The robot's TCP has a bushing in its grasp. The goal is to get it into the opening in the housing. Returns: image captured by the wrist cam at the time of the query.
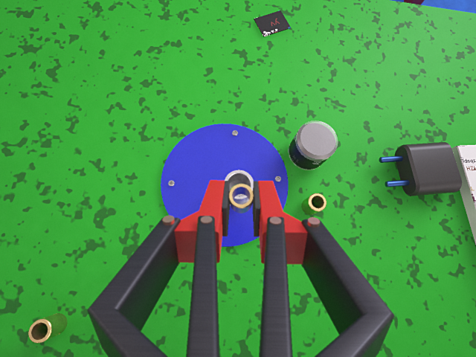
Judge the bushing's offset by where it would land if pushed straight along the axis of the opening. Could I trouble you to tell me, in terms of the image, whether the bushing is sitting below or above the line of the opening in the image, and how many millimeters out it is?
Below, 17 mm
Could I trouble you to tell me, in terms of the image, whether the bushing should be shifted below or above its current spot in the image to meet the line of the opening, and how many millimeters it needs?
Above, 17 mm
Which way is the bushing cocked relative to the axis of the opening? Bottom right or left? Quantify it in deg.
right, 4 degrees
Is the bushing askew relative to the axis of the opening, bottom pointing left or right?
right
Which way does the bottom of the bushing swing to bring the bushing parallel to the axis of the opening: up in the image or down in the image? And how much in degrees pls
0 degrees
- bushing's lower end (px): [241, 202]
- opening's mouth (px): [239, 184]
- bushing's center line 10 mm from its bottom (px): [241, 198]
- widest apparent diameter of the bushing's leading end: 23 px
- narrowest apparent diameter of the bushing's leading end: 22 px
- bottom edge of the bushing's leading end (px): [241, 213]
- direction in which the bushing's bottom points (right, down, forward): [0.01, 0.27, 0.96]
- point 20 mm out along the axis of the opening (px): [241, 175]
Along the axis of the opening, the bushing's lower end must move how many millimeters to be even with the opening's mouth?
Can't tell exactly from this far: roughly 15 to 34 mm. A closer look would help.
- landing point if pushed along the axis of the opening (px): [238, 209]
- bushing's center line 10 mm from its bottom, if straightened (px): [242, 198]
